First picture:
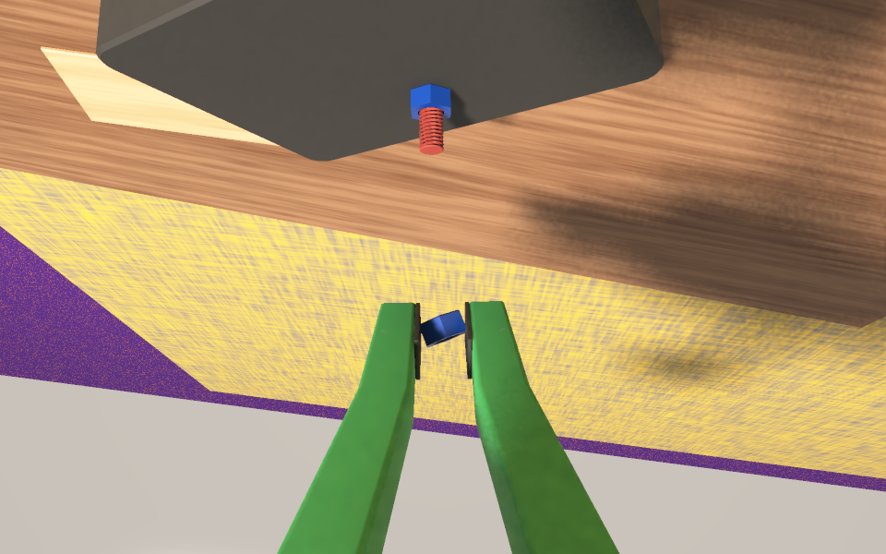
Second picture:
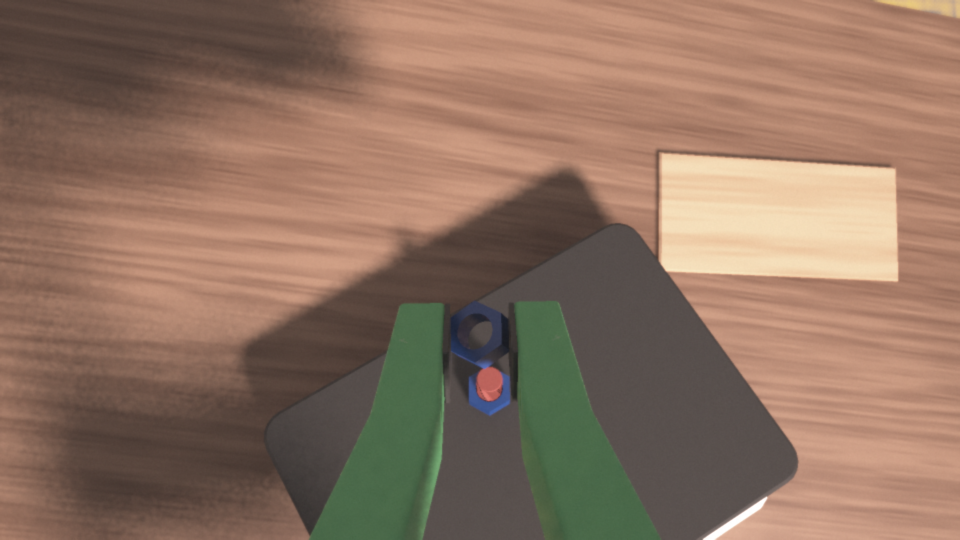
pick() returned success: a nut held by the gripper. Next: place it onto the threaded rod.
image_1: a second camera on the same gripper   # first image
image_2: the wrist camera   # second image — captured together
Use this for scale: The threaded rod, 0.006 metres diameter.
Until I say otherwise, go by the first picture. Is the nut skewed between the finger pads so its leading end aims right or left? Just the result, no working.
left

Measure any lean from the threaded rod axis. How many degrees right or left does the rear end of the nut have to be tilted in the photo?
20° left.

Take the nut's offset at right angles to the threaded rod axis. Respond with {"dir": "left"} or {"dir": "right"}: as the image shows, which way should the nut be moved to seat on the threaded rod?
{"dir": "left"}

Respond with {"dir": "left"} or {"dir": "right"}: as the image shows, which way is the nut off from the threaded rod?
{"dir": "right"}

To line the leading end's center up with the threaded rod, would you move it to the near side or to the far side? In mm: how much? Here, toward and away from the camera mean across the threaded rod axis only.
far side, 2.2 mm
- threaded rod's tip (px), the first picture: [431, 150]
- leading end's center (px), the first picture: [438, 318]
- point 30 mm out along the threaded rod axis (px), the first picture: [433, 272]
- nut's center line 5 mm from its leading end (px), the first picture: [446, 338]
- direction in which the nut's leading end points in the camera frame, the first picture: [-0.36, -0.92, 0.17]
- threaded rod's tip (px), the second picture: [489, 379]
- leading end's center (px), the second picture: [485, 338]
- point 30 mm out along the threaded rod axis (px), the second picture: [490, 343]
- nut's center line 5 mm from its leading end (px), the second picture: [475, 331]
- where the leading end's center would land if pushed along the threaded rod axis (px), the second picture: [484, 388]
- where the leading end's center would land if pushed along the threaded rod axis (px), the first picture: [436, 147]

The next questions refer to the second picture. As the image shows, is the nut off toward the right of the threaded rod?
No

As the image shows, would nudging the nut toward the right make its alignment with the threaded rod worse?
No

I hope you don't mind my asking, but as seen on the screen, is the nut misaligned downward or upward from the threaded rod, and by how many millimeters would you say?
Downward, 2.2 mm
